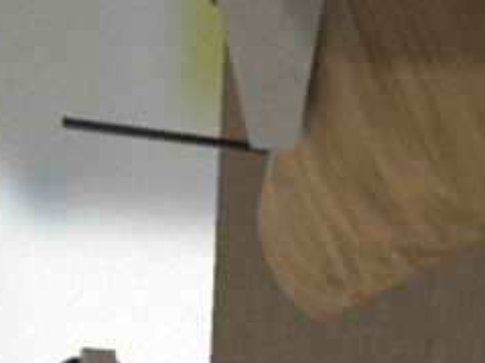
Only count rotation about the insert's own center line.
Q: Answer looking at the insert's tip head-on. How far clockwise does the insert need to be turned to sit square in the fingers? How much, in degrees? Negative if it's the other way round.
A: -31
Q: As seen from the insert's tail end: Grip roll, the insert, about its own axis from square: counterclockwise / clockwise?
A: counterclockwise
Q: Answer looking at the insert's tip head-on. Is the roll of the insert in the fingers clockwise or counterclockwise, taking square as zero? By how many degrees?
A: clockwise, 31 degrees
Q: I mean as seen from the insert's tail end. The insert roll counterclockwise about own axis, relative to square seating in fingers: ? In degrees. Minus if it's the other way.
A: 31
